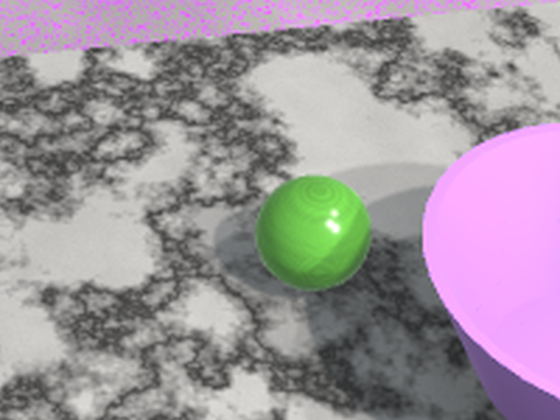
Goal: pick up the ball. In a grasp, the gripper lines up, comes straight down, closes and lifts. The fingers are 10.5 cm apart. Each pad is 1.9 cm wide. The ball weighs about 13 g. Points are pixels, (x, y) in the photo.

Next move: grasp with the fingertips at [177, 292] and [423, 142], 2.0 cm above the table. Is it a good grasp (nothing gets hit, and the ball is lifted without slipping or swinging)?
Yes
